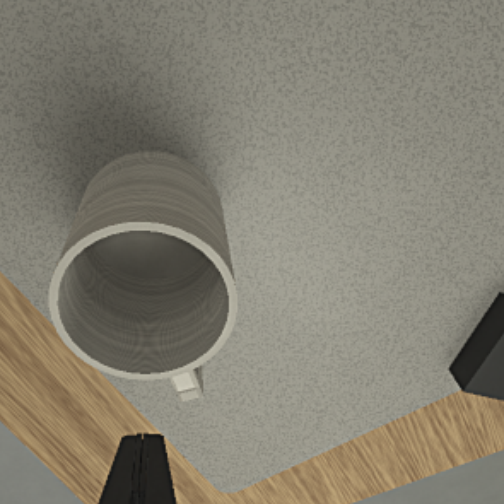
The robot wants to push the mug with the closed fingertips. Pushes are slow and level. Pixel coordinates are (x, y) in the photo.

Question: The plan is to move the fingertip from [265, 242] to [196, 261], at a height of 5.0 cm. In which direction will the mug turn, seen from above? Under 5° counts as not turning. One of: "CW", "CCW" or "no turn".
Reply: no turn
